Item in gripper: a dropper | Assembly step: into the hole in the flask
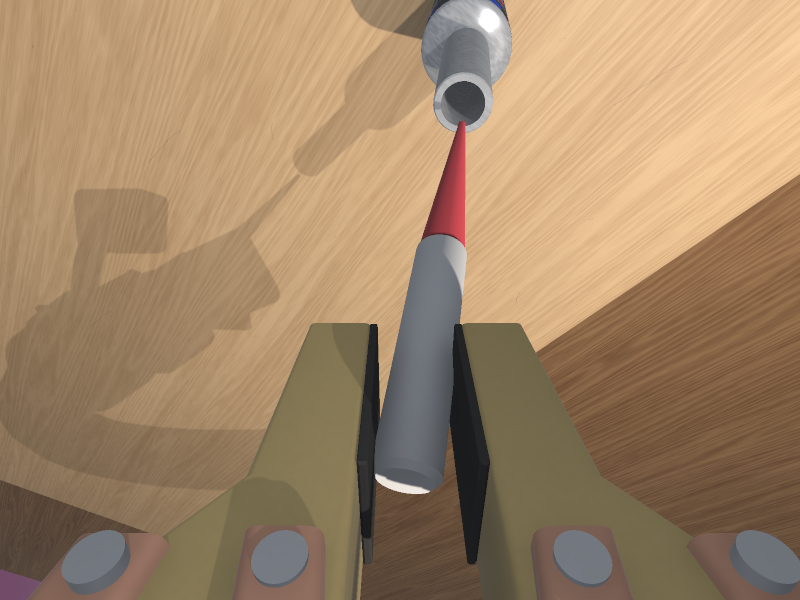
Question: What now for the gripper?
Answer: Tilt the dropper's back end 3° to the right and 6° toward the viewer, pivoting on its tip. Shift the dropper 2.2 mm toward the viewer. Then push it straight in.
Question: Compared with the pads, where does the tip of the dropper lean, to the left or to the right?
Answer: Right
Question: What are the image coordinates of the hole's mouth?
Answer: [462, 104]
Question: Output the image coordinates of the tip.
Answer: [461, 124]
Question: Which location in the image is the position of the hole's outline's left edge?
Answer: [440, 104]
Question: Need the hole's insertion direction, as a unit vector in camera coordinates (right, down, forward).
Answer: [0.12, -0.66, 0.75]
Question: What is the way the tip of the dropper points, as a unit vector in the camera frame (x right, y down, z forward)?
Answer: [0.16, -0.73, 0.67]
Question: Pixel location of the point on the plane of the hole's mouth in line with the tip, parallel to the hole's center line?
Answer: [462, 111]
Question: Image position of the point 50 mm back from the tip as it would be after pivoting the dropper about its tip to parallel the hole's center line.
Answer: [456, 217]
